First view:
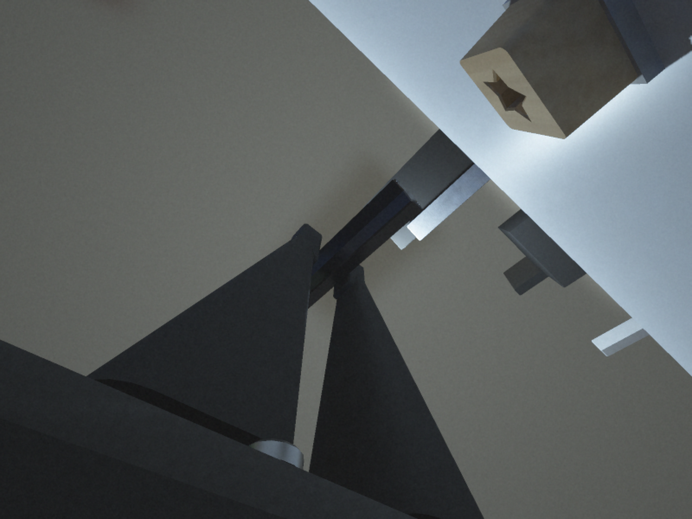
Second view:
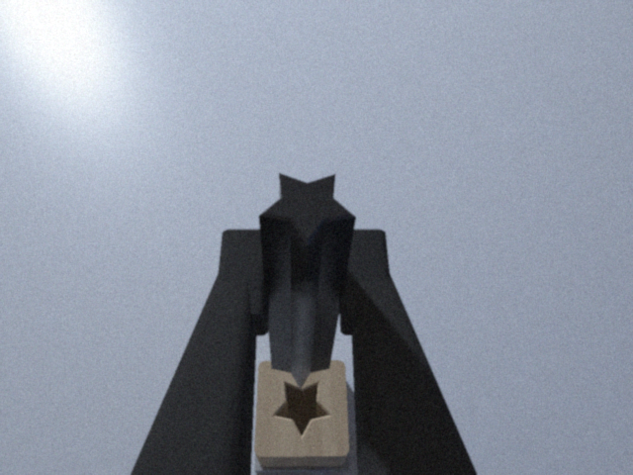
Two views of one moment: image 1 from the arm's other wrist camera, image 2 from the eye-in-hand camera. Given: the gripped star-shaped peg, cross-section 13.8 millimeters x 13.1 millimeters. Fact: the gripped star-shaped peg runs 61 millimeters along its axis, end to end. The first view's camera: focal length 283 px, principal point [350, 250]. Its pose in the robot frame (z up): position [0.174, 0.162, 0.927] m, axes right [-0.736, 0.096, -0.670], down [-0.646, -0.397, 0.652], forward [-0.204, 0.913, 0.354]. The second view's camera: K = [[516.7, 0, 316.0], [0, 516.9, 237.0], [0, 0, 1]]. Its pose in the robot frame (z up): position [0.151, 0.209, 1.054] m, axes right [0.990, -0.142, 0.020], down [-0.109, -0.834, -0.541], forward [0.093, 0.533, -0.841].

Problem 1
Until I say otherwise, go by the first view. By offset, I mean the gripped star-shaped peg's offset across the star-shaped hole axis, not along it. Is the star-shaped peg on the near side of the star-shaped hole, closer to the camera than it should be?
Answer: No
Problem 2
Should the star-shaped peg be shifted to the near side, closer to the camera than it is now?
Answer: Yes
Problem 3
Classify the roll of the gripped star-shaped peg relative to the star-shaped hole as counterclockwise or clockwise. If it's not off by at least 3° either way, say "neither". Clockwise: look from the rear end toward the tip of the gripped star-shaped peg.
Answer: neither
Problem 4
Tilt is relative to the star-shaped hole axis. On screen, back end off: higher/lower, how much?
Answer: Higher, 1.8°
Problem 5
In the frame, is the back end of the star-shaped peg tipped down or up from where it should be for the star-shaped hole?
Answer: up
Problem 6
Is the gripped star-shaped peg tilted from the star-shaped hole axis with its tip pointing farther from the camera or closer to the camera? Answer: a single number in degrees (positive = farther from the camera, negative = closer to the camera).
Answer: -1.1
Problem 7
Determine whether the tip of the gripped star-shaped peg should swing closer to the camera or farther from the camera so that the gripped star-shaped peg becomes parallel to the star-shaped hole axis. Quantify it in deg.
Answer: 1.1° farther
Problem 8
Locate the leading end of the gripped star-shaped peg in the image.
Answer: [407, 192]
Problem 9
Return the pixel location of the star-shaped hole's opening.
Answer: [507, 96]
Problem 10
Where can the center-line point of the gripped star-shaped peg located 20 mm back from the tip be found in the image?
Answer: [362, 233]
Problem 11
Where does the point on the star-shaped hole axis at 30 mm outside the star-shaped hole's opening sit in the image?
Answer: [420, 181]
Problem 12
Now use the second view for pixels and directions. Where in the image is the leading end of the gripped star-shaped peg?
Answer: [300, 360]
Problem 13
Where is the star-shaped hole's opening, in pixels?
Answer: [301, 406]
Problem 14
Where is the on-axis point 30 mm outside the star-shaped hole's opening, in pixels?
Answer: [301, 373]
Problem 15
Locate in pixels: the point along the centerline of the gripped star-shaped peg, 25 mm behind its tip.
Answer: [302, 314]
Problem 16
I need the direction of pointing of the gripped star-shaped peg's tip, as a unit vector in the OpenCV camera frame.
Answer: [-0.04, 0.57, 0.82]
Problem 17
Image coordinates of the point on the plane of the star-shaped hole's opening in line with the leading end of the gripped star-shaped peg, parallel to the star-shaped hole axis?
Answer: [301, 400]
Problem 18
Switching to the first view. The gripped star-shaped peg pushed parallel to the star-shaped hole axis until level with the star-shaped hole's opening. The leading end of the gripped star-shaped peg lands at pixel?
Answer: [504, 97]
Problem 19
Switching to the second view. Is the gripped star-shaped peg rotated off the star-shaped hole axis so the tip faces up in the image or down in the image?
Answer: Down
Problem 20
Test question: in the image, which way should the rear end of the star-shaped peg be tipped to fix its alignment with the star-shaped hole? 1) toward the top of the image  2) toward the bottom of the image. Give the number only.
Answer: 2
